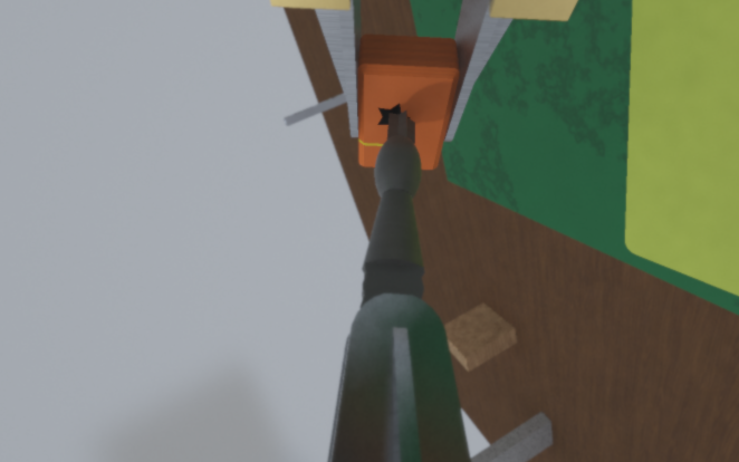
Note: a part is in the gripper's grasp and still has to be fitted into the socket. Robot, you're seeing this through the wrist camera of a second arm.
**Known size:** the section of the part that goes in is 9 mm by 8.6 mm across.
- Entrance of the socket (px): (392, 117)
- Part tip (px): (400, 120)
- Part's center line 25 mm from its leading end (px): (397, 181)
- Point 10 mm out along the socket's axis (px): (392, 140)
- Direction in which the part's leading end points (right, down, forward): [0.06, -0.87, 0.48]
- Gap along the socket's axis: 1.4 mm
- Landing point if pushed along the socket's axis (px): (400, 117)
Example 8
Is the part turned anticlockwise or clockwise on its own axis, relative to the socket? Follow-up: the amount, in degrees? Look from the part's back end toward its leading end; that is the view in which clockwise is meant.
Clockwise, 1°
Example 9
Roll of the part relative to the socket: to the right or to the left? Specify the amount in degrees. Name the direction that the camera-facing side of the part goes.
Right, 1°
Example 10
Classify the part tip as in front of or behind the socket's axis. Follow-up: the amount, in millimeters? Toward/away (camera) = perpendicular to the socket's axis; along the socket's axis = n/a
Behind, 0.1 mm
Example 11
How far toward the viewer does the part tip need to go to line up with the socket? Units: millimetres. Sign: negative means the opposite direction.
0.1
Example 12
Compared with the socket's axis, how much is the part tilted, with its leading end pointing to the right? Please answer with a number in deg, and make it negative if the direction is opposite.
2
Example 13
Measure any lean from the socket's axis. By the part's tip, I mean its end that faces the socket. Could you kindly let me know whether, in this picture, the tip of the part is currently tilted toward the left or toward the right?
The tip is tilted toward the right.
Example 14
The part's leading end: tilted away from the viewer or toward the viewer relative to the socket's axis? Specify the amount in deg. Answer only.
0°
